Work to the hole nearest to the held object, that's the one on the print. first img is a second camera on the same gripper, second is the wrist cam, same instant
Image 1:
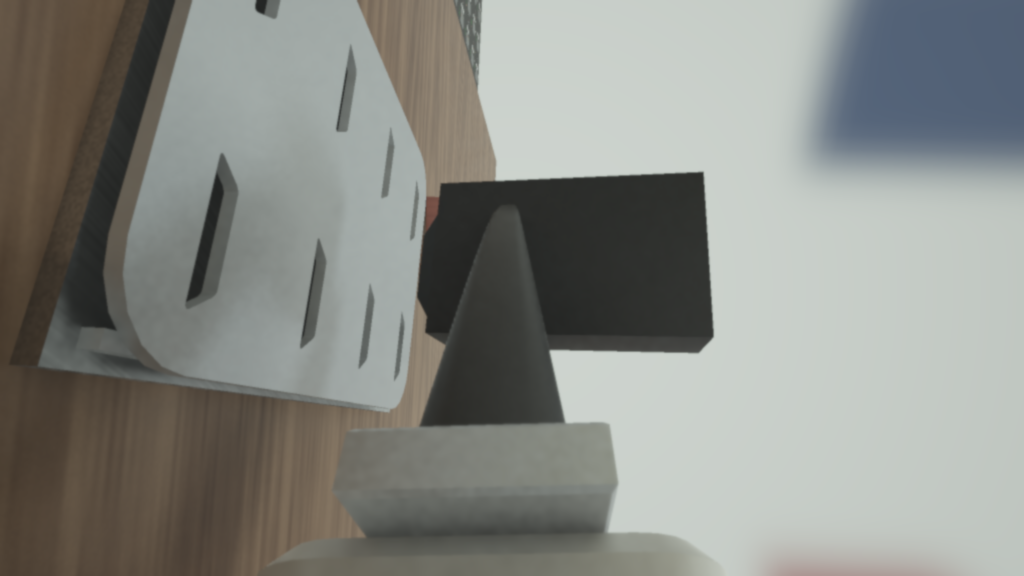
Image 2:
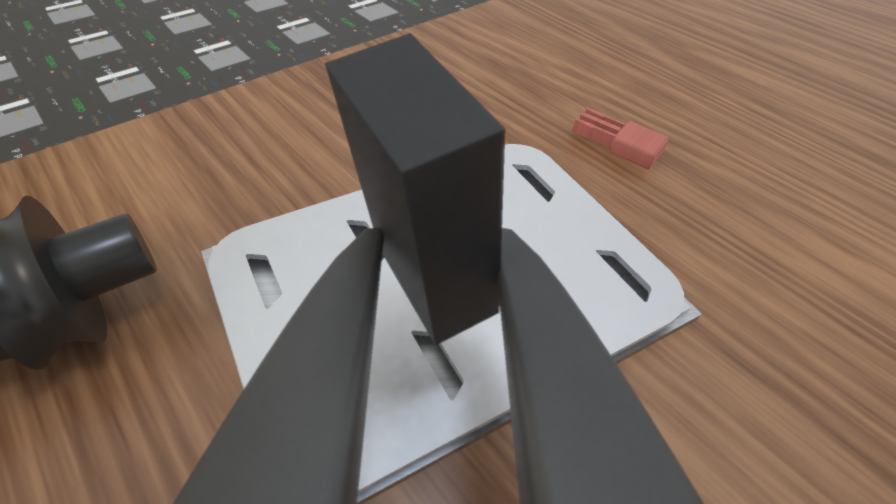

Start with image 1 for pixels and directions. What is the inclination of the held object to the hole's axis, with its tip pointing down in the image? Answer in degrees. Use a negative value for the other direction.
2
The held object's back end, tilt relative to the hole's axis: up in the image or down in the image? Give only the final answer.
up
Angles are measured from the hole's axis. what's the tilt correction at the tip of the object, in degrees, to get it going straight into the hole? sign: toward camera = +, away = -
+7°
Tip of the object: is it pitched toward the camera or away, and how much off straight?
Away, 7°
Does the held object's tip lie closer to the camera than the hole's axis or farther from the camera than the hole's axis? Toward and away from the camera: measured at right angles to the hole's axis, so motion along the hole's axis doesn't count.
farther
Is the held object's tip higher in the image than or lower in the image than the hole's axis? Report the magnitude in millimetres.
higher, 7.9 mm
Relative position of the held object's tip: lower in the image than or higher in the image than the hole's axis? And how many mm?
higher, 7.9 mm
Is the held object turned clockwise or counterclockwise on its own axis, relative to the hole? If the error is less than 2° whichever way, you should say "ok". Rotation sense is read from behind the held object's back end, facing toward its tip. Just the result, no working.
ok
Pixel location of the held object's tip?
(422, 268)
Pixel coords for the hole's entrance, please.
(315, 294)
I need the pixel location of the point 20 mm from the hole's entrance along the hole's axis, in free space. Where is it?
(391, 297)
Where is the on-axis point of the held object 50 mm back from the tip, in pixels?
(616, 266)
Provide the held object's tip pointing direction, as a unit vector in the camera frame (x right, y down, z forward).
[-0.98, 0.00, 0.19]
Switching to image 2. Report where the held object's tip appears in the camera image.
(437, 289)
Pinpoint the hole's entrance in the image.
(439, 360)
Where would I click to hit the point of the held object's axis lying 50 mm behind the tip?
(418, 168)
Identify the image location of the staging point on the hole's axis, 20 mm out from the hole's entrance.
(442, 328)
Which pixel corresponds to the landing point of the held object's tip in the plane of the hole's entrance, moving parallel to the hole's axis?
(434, 335)
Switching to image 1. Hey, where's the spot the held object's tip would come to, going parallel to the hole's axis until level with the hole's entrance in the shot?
(325, 264)
